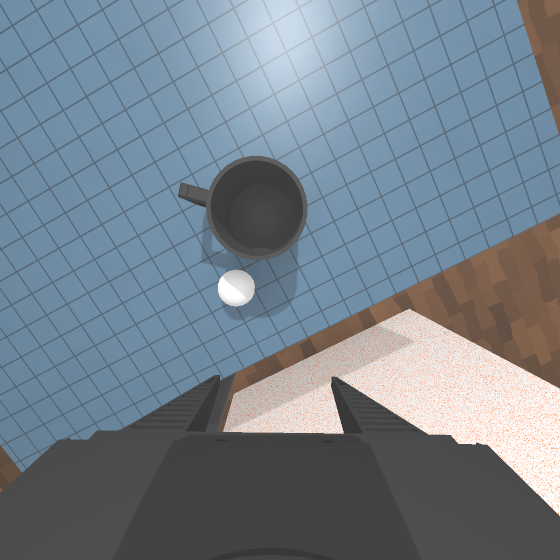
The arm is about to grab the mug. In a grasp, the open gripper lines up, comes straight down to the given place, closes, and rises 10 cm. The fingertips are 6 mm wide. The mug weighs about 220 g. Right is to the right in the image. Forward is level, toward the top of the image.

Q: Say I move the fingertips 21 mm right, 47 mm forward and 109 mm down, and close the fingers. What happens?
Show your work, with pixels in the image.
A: Open fingertips: [267, 269] and [331, 271]
Their height above the table: 55 mm
Way in: clear.
Between the pads: nothing. They close 9 mm to the side of it.
Answer: The fingers miss it, and close on air.

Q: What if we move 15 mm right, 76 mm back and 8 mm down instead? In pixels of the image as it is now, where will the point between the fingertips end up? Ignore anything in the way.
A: [300, 485]

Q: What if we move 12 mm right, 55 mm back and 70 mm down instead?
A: [291, 395]

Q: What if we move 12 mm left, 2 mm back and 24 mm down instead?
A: [257, 363]

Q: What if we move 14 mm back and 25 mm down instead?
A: [275, 379]

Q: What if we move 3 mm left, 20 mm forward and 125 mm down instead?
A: [274, 295]

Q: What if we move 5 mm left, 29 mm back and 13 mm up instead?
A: [266, 446]

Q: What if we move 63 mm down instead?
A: [275, 337]

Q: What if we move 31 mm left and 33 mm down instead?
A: [230, 354]
